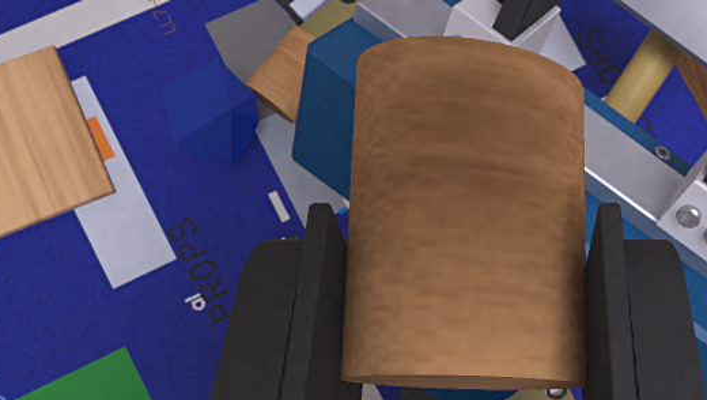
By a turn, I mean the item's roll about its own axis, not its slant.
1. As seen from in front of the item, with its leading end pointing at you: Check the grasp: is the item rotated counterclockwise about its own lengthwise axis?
Yes

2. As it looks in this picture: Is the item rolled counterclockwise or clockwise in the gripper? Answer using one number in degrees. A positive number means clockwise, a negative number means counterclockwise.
+19

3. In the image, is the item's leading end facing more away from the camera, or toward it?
Away
